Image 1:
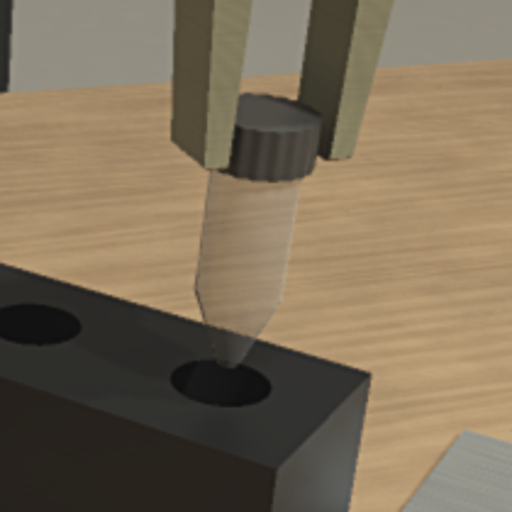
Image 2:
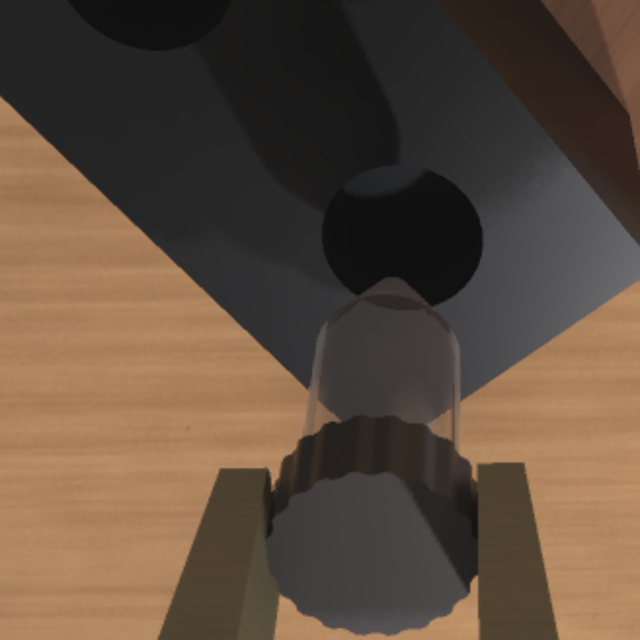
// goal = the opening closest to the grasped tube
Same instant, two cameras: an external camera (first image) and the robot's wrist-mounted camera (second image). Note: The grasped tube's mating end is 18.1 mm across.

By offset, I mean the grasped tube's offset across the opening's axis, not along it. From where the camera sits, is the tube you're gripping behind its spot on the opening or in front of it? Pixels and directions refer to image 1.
In front
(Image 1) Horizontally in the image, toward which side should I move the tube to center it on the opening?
The left.
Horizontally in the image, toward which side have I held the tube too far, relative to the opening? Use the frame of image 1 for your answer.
The right.
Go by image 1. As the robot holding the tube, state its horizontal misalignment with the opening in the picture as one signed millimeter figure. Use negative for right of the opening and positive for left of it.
-1 mm
